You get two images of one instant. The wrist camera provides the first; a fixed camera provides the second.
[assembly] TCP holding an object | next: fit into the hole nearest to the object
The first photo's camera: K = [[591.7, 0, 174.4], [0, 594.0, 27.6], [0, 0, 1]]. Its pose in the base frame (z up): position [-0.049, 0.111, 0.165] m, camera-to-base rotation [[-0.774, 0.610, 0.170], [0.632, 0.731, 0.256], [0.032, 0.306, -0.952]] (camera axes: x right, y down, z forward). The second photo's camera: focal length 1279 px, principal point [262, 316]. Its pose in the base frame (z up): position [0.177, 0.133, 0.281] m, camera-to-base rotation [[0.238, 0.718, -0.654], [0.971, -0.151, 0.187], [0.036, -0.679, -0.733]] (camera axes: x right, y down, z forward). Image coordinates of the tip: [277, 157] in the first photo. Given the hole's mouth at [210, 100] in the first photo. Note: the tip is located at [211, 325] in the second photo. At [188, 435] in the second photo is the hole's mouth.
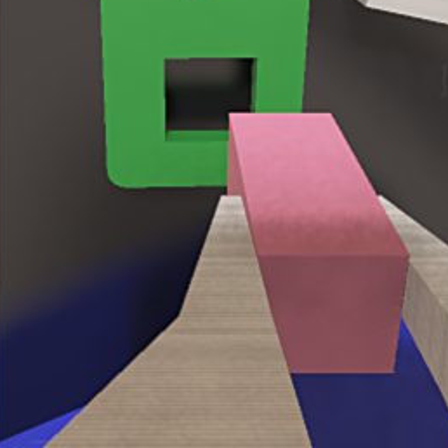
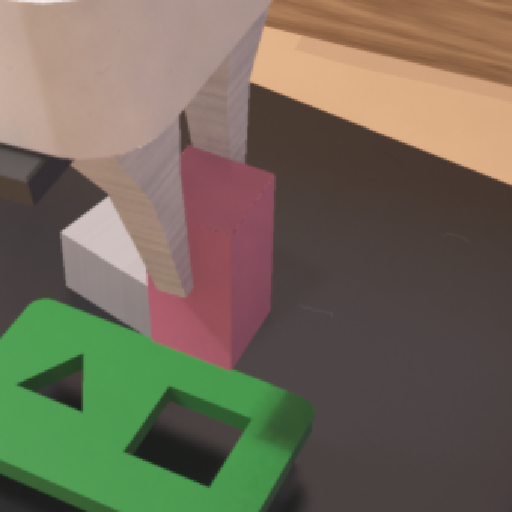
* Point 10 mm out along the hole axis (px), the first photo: [213, 117]
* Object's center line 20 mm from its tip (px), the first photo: [294, 212]
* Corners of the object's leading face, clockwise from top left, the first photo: [229, 112], [329, 112], [322, 200], [226, 200]
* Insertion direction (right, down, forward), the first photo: [-0.03, -0.31, 0.95]
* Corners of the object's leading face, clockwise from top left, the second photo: [192, 282], [270, 310], [231, 371], [151, 340]
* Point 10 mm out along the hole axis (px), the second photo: [188, 410]
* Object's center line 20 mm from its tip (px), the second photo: [210, 269]
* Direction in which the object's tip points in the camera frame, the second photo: [-0.02, 0.66, 0.75]
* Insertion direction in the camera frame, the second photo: [-0.04, 0.68, 0.73]
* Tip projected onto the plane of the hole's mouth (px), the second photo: [210, 402]
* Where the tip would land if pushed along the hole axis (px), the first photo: [255, 100]
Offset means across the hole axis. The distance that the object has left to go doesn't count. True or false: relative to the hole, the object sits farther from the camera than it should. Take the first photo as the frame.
True
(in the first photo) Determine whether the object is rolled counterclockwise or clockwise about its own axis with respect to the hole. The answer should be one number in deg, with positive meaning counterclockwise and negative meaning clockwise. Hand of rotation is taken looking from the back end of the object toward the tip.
0
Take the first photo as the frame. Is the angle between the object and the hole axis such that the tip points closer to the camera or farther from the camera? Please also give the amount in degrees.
1° farther
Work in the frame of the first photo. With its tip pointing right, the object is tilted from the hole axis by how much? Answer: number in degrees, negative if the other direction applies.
2
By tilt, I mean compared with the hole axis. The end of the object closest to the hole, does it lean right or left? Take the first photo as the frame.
It leans right.
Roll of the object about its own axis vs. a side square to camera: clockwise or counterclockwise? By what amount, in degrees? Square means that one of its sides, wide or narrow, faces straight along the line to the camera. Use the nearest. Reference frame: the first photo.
19° clockwise
